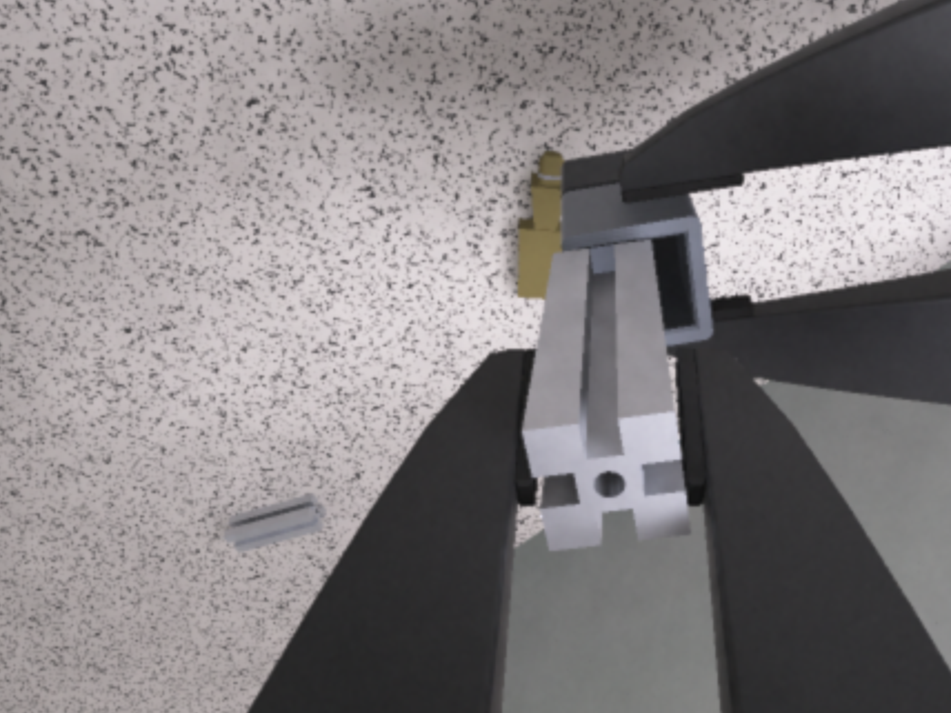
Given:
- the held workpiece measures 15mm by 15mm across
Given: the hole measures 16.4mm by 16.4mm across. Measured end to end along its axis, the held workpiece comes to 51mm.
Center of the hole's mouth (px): [639, 290]
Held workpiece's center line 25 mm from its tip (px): [609, 364]
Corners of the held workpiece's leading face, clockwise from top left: [553, 253], [651, 239], [662, 328], [569, 341]
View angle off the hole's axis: 26°
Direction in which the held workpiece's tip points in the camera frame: [-0.01, -0.45, 0.89]
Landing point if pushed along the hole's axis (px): [608, 284]
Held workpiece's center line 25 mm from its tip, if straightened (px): [618, 374]
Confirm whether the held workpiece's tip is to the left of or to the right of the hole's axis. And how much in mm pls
5 mm left
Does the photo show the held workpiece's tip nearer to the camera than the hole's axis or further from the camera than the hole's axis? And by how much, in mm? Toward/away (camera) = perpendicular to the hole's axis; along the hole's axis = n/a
2 mm nearer
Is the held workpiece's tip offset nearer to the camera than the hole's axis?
Yes
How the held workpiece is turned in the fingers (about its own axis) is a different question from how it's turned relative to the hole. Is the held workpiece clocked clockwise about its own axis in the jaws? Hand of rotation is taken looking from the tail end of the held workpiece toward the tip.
No
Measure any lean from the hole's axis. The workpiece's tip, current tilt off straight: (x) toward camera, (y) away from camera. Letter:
y
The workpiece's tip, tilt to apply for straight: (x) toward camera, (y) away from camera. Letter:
x
